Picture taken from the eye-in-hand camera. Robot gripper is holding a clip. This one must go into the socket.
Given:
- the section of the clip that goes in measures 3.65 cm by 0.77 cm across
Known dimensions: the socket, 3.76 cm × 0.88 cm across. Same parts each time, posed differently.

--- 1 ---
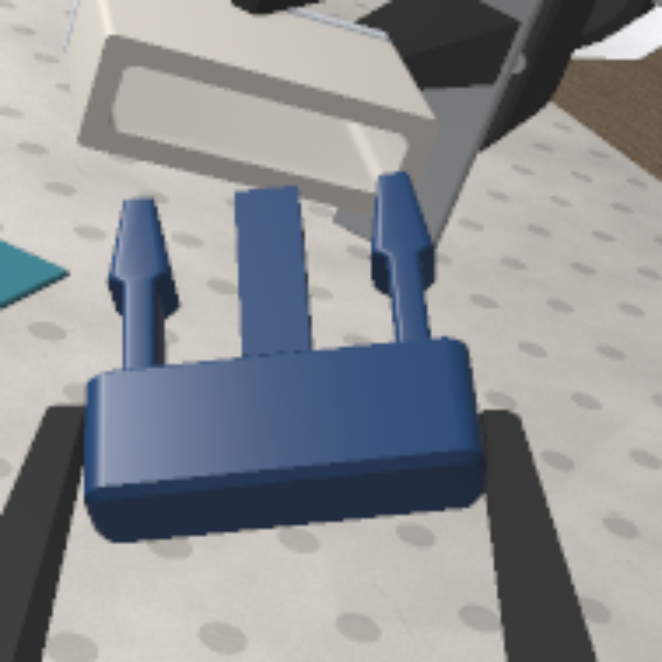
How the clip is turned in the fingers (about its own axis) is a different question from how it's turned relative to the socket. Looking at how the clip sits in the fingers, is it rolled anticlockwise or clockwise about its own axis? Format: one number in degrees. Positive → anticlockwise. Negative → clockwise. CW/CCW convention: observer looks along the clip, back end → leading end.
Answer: 5
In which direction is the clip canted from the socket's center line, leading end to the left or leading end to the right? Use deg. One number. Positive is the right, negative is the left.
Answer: 12
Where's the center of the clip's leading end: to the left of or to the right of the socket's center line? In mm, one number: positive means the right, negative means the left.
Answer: -2
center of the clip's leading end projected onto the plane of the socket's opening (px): [246, 142]
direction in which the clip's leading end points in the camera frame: [-0.09, -0.82, 0.56]

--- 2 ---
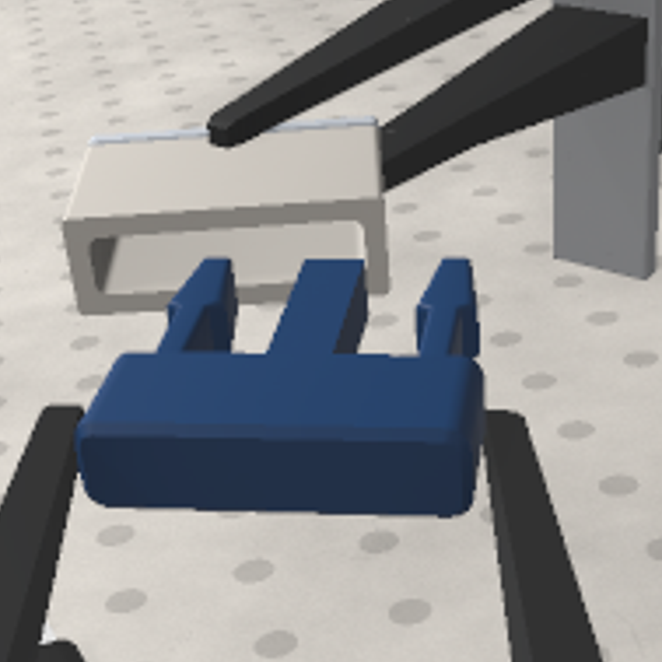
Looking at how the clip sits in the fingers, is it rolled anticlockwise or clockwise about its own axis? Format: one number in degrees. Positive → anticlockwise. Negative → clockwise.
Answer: 6
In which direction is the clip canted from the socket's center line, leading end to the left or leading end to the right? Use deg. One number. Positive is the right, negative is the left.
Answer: 10
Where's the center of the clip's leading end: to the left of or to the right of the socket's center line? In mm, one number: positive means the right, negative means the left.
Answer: 14
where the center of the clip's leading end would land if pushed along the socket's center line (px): [337, 203]
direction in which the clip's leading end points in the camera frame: [0.14, -0.54, 0.83]

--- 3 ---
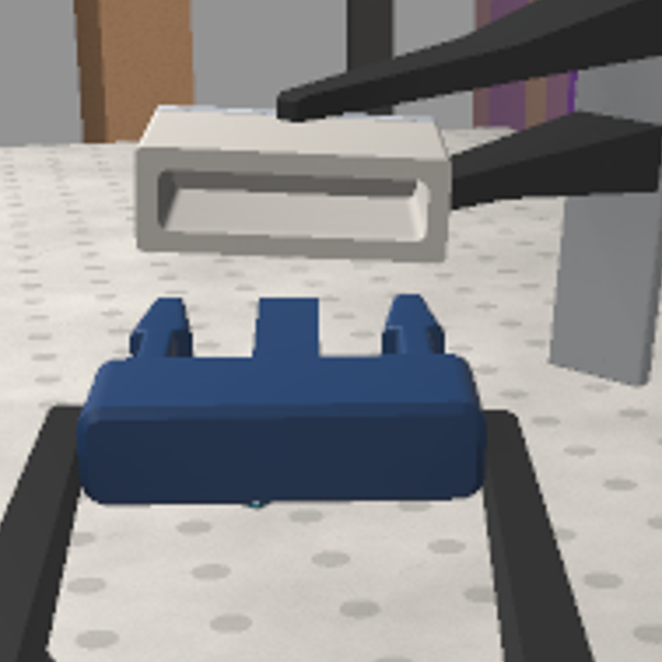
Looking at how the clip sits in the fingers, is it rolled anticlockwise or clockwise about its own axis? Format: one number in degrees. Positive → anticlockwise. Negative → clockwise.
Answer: 2
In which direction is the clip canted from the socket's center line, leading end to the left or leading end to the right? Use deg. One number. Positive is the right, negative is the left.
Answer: 0
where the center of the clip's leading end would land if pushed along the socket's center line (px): [293, 257]
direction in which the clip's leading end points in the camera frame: [-0.04, -0.38, 0.92]

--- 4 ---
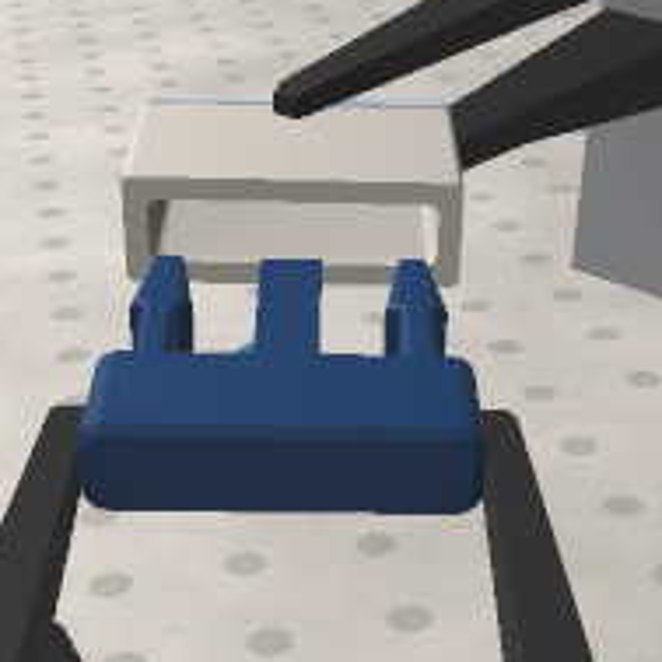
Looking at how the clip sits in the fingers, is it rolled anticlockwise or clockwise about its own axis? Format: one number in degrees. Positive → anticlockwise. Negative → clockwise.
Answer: 0
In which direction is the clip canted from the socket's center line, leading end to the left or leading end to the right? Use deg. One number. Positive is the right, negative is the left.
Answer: 0
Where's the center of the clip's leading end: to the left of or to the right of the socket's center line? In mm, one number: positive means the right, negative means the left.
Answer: 0
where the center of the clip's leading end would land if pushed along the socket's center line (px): [293, 233]
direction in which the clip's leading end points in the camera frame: [-0.03, -0.54, 0.84]

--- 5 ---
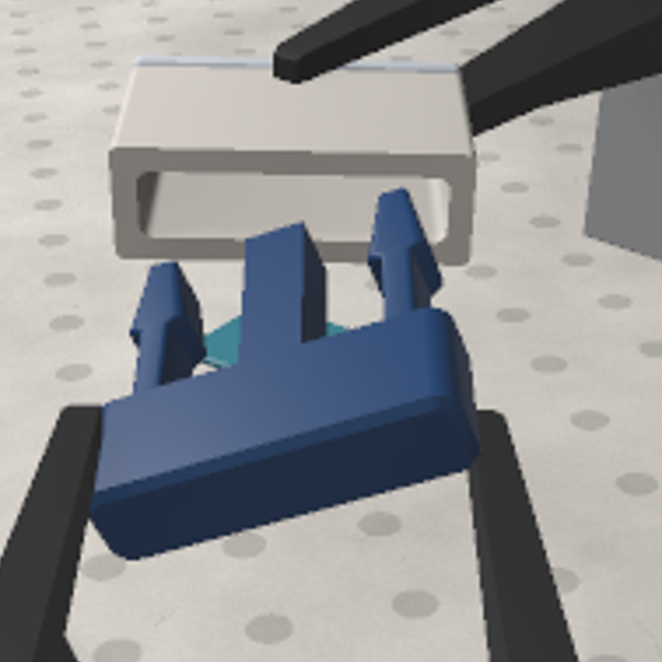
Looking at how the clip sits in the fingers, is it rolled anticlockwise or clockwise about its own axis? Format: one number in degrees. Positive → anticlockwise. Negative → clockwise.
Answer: 22
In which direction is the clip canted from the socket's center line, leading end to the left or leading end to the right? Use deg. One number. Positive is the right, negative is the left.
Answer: -1
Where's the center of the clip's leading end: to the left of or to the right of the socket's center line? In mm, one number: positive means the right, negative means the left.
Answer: -1
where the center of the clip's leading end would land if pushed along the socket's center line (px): [287, 233]
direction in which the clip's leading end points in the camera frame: [-0.03, -0.67, 0.74]

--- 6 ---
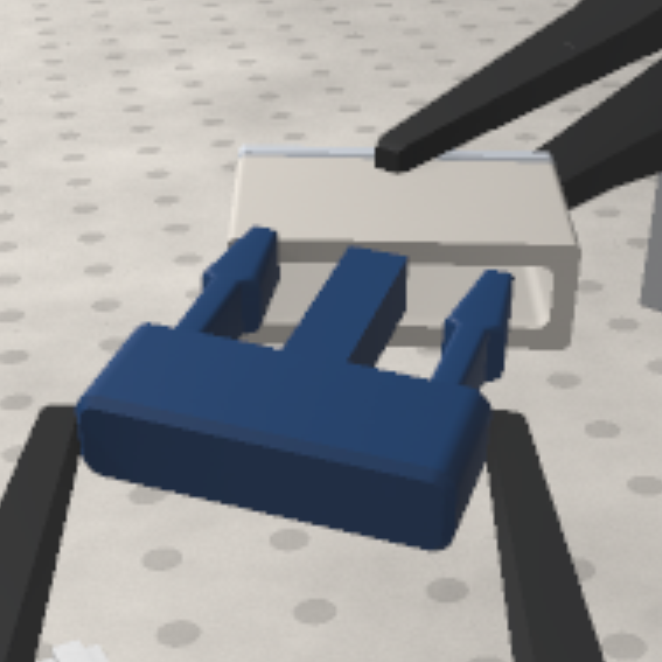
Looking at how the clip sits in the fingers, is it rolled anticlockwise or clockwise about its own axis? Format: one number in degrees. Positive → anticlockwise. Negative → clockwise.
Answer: 1
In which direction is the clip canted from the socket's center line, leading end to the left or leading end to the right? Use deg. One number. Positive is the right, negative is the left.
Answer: 19
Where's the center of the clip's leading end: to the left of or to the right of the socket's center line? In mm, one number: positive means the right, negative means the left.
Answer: -3
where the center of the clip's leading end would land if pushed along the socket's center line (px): [377, 255]
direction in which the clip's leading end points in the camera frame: [0.30, -0.57, 0.76]

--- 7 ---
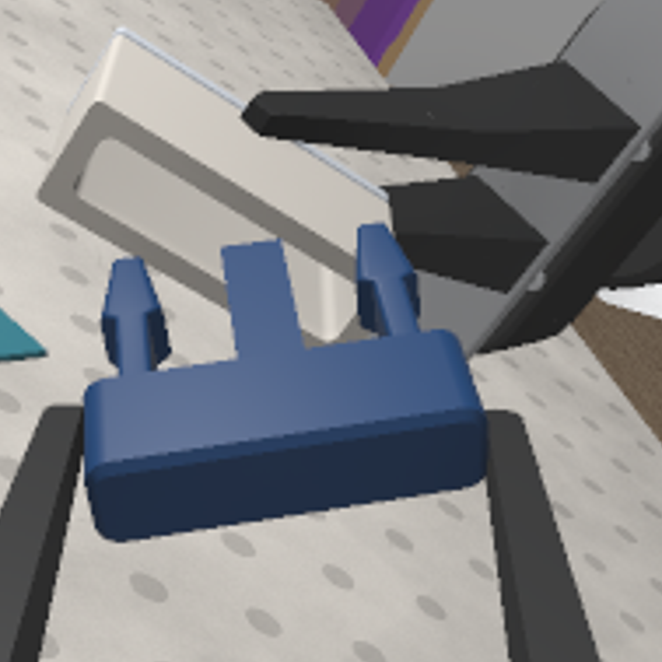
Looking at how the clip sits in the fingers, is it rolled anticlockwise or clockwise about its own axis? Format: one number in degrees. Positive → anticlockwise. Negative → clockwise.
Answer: 6
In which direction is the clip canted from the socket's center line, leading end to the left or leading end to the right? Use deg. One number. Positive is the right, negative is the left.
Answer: -7
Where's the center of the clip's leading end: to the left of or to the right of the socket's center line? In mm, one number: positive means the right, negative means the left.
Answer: 4
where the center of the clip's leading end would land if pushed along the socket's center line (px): [254, 255]
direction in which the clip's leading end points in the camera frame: [-0.16, -0.61, 0.78]

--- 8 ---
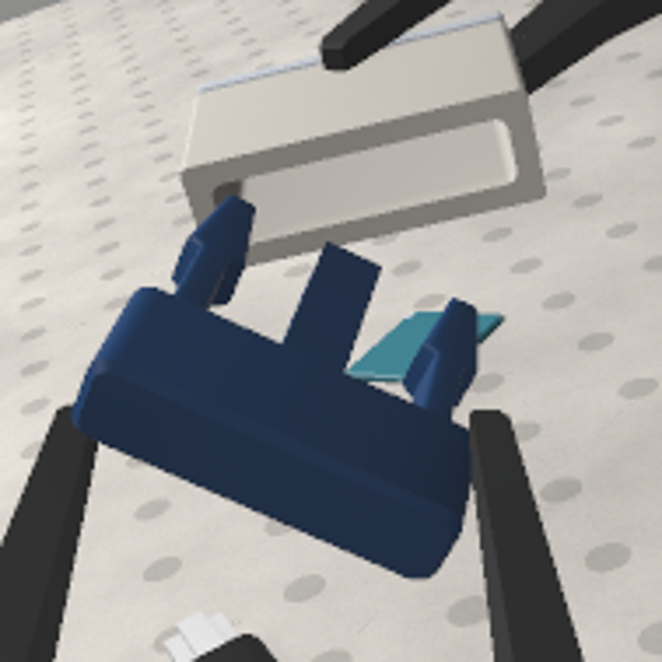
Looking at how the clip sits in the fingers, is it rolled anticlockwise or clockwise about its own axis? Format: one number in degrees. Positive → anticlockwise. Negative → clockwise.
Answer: -21
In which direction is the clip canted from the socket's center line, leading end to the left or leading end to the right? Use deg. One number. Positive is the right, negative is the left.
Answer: 12
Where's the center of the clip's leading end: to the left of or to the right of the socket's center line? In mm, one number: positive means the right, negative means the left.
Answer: -3
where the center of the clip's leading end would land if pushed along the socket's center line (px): [343, 236]
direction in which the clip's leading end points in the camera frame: [0.17, -0.58, 0.80]
